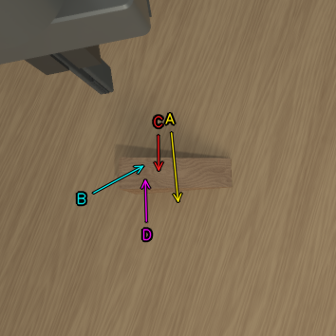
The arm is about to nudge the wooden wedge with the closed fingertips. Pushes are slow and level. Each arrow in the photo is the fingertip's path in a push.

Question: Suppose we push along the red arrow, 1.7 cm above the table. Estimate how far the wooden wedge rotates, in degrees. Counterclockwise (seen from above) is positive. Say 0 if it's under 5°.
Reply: 16
